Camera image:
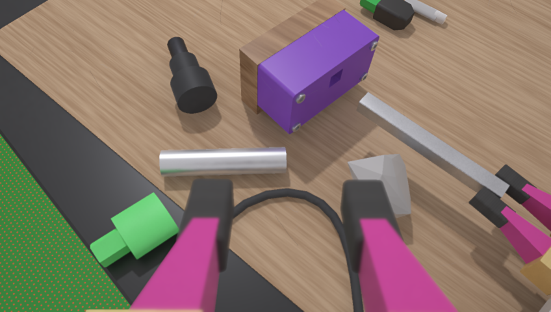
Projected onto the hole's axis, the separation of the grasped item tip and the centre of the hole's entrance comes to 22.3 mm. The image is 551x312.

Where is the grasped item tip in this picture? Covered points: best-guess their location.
(362,101)

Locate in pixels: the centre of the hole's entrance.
(335,78)

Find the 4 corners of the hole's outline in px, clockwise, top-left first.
(331,77), (343,68), (340,79), (328,88)

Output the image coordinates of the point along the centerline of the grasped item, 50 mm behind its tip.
(432,148)

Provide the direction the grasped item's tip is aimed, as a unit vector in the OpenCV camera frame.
[-0.76, -0.58, 0.29]

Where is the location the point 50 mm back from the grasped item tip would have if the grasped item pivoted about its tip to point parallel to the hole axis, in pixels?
(426,154)

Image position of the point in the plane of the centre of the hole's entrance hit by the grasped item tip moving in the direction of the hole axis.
(336,79)

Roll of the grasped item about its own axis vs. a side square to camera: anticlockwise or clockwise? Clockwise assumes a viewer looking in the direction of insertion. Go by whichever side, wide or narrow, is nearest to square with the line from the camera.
clockwise

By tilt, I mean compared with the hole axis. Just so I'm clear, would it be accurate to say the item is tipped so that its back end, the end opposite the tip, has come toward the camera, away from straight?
No

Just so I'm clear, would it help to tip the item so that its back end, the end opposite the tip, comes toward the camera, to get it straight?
Yes

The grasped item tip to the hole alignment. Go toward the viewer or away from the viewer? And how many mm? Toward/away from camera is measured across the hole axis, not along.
toward, 2 mm

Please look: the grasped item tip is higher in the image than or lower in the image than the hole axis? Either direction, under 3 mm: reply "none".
none

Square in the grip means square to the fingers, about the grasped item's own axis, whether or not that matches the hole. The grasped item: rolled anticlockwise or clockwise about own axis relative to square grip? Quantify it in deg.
Hard to tell from this view: probably between 21.0° clockwise and 7.0° anticlockwise. A closer look or another angle would help.

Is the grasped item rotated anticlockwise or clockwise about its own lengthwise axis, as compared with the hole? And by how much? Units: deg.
Hard to tell from this view: probably between 19.0° clockwise and 9.0° anticlockwise. I'd look again from closer, or from another side.

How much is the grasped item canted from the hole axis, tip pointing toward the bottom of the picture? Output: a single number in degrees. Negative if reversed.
5.6

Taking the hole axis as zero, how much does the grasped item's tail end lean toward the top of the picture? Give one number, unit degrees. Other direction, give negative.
5.6
